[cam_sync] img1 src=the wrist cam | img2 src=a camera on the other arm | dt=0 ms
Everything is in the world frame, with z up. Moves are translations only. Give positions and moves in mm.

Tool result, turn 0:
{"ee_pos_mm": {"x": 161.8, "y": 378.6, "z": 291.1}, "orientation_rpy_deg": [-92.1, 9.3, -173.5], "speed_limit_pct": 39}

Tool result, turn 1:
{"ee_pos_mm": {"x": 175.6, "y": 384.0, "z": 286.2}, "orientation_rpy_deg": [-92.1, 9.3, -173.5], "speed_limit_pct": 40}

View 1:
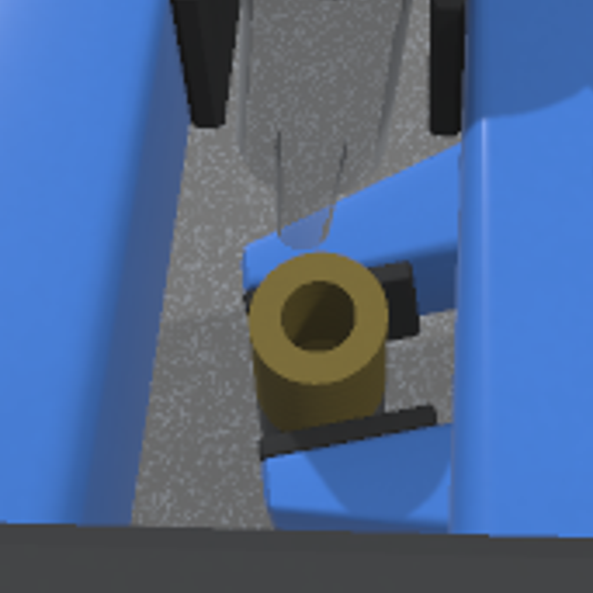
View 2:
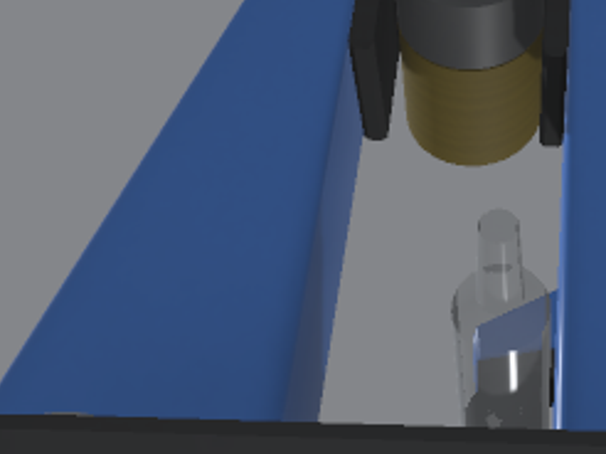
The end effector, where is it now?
{"x": 175.6, "y": 384.0, "z": 286.2}

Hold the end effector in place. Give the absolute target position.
{"x": 175.6, "y": 384.0, "z": 286.2}

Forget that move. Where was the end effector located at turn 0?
{"x": 161.8, "y": 378.6, "z": 291.1}
